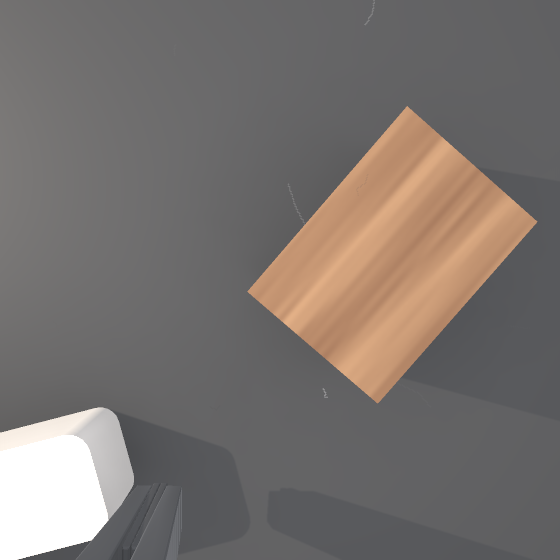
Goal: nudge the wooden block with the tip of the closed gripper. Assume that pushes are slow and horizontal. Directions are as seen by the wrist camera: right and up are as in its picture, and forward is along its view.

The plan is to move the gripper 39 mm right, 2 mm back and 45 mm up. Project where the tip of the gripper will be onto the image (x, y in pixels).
(327, 309)

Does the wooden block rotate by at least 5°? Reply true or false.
false
